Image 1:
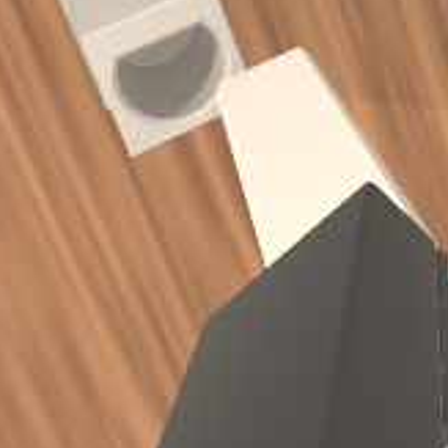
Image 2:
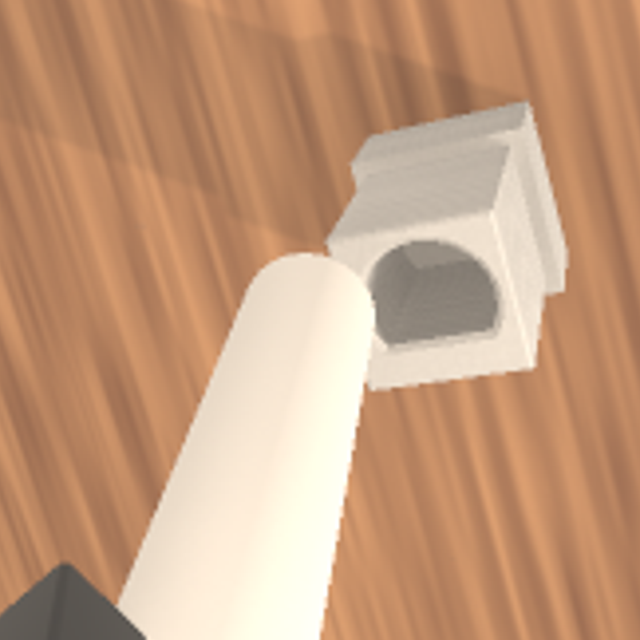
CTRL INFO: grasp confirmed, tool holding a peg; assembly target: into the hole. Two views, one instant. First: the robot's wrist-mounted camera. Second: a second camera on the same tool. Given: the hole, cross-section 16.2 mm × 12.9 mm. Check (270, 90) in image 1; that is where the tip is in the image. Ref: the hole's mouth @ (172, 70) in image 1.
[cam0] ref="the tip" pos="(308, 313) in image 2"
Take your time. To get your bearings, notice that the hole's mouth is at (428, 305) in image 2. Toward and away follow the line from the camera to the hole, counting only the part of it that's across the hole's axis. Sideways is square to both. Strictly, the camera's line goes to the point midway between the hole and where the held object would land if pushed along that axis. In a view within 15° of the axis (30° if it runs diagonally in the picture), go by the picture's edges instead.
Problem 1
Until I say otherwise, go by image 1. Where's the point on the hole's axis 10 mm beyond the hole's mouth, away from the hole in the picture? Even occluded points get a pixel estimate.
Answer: (183, 91)
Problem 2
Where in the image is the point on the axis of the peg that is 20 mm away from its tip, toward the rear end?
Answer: (292, 137)
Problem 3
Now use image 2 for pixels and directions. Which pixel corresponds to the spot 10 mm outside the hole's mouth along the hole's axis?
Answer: (416, 338)
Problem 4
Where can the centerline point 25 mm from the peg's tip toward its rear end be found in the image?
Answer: (277, 421)
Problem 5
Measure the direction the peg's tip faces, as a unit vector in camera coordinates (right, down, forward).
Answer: [0.25, -0.33, 0.91]
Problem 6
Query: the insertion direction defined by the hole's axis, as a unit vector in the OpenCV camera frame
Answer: [0.34, -0.29, 0.89]
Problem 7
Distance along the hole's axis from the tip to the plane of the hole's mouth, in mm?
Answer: 10.8 mm
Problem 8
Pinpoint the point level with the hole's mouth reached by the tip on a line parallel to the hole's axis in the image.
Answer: (327, 280)
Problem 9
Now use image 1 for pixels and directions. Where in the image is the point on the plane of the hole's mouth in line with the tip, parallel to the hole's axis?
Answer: (254, 68)
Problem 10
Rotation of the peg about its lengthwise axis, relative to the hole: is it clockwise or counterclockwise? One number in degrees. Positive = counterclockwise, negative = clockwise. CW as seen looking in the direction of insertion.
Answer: 1
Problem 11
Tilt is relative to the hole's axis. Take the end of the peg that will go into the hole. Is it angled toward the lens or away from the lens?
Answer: Away from the lens
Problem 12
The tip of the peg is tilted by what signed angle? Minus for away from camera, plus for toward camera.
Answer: -4°
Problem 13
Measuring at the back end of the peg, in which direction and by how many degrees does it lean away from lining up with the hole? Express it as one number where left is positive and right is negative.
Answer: +4°
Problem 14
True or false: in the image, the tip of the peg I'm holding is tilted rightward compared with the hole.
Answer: True
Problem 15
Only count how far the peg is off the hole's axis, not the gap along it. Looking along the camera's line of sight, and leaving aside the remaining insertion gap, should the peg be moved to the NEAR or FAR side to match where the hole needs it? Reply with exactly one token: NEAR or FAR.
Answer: NEAR
